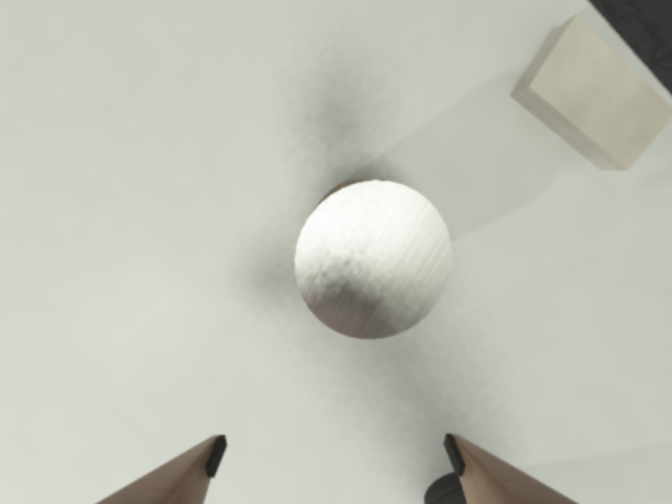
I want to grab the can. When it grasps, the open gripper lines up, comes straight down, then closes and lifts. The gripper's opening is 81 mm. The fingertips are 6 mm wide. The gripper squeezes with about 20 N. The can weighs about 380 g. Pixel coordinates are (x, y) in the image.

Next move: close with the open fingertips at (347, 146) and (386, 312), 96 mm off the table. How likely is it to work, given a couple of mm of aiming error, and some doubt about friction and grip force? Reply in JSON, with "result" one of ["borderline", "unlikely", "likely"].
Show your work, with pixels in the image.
Way in: a finger hits the can at (386, 327).
Answer: {"result": "unlikely"}
